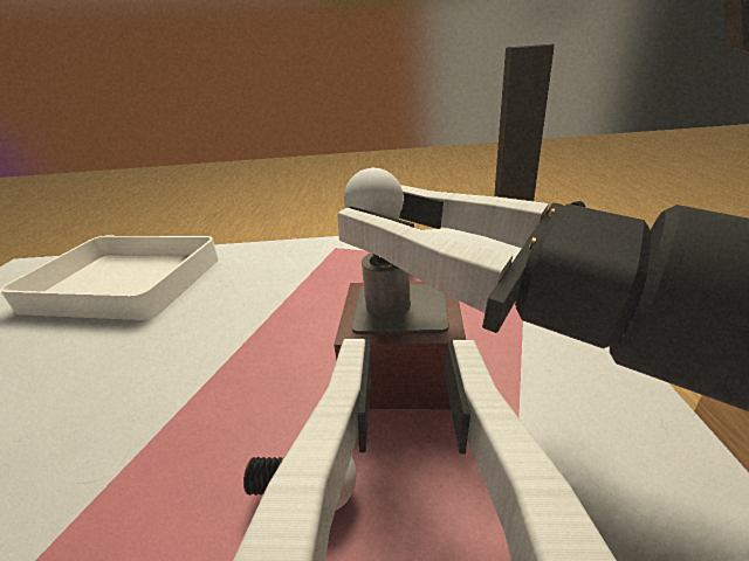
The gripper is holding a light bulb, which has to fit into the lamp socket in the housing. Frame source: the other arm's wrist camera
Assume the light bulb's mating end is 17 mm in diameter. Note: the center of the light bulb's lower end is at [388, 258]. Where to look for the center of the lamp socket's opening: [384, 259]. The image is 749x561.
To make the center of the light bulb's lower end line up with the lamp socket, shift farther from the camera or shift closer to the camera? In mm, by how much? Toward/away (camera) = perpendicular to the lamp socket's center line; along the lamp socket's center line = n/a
2 mm farther

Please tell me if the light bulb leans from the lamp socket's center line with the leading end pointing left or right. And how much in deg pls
9 deg right

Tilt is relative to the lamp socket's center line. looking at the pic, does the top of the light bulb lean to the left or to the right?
left

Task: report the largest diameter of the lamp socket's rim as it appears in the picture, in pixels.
31

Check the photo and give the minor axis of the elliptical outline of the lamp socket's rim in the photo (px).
15

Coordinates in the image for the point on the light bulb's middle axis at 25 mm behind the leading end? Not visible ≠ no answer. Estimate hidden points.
[378, 218]

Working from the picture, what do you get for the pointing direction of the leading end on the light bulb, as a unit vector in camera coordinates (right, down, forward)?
[0.22, 0.85, 0.49]

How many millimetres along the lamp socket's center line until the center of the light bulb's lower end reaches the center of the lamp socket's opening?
2 mm

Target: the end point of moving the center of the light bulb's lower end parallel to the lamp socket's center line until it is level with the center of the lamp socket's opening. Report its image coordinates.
[388, 260]
